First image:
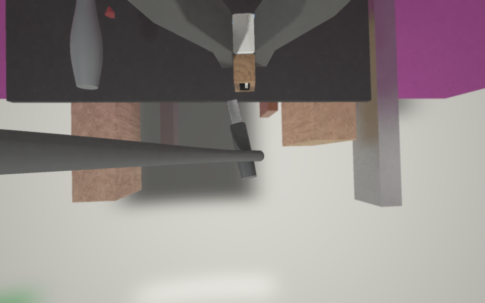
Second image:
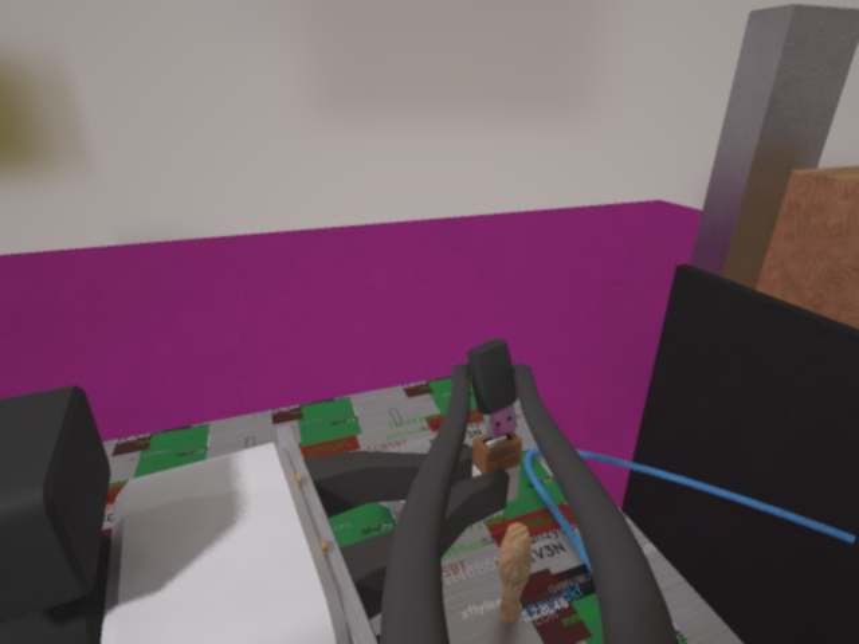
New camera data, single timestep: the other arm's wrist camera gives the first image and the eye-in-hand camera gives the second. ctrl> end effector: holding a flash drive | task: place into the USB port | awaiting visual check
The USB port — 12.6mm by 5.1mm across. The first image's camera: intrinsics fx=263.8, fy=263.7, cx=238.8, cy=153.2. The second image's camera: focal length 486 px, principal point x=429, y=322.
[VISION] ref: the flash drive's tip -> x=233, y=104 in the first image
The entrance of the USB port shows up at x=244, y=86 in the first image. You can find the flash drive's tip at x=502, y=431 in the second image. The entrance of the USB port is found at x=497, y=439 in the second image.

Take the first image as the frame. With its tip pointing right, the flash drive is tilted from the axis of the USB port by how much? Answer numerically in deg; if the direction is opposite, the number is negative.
-11
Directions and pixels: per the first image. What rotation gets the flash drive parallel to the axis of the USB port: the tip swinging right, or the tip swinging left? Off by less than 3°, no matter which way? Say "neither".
right
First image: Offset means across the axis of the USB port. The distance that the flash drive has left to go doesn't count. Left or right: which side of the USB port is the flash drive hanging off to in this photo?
left
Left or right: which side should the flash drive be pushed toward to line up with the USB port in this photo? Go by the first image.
right
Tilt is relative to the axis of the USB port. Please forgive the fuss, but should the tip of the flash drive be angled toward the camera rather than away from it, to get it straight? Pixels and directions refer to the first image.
Yes
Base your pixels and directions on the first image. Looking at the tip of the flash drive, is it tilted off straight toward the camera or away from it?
Away
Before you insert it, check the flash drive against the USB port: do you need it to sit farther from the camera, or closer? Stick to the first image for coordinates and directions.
Farther
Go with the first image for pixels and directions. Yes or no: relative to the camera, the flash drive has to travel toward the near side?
No
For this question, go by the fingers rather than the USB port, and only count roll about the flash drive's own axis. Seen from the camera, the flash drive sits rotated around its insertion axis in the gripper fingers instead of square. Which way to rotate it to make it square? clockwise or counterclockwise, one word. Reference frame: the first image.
clockwise
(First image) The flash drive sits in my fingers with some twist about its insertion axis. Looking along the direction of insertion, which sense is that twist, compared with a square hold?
Counterclockwise
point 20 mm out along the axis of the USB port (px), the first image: x=245, y=126
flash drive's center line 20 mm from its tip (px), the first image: x=241, y=142
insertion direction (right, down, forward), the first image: [-0.02, -1.00, 0.04]
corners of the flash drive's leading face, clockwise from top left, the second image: x=487, y=435, x=511, y=423, x=518, y=427, x=493, y=440
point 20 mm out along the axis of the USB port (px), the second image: x=500, y=399
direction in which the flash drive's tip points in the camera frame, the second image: [0.21, 0.92, 0.32]
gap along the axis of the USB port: 9.1 mm
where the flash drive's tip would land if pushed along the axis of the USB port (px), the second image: x=501, y=449
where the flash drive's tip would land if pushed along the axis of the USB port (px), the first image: x=232, y=86
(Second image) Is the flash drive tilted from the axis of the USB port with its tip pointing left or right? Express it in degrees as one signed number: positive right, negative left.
12
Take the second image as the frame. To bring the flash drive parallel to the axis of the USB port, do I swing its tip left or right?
left
